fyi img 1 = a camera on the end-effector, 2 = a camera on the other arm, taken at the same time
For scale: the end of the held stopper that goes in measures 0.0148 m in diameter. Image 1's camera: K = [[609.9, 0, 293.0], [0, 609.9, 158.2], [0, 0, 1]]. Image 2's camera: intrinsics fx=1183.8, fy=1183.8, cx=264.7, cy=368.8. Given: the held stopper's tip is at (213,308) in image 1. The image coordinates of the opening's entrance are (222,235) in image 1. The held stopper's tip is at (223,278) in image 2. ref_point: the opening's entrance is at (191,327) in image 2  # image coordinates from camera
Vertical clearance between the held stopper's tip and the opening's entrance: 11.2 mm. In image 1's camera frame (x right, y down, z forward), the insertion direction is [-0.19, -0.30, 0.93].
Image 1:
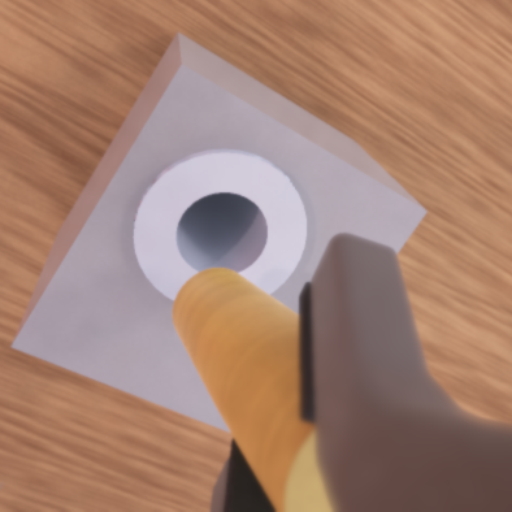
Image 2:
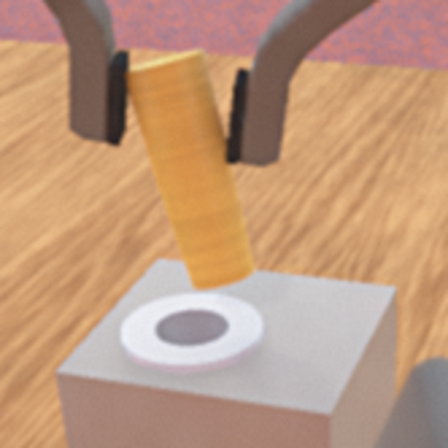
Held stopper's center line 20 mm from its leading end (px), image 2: (196,179)
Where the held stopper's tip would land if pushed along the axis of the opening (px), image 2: (227,327)
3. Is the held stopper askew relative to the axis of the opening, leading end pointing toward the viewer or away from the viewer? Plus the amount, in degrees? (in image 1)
7 degrees away
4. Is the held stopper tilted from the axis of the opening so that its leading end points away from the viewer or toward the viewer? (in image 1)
Away
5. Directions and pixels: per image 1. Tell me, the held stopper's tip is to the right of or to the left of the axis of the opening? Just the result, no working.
Left
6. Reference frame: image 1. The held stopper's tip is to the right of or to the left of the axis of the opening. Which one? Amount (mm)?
3.2 mm left
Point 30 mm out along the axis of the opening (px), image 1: (243,340)
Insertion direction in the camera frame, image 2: [0.05, 0.85, 0.53]
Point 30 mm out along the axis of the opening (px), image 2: (179,188)
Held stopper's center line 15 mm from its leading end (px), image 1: (250,349)
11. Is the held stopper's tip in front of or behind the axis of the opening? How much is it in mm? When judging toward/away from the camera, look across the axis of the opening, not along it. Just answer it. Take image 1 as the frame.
6.4 mm behind
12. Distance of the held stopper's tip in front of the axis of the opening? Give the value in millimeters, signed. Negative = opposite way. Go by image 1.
-6.4
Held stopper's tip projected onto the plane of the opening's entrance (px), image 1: (209,273)
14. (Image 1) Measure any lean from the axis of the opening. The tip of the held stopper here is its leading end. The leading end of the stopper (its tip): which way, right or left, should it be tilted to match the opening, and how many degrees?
Right, 15°
